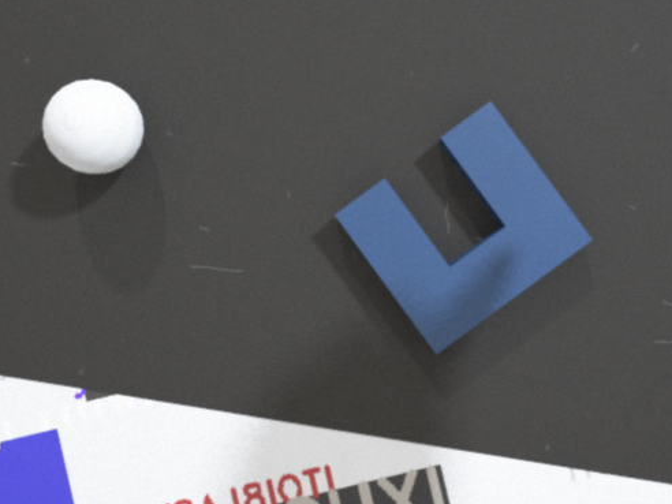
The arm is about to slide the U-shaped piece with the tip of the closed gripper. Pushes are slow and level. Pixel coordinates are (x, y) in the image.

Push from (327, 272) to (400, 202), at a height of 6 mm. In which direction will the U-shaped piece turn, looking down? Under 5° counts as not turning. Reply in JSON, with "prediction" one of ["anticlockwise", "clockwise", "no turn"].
{"prediction": "clockwise"}
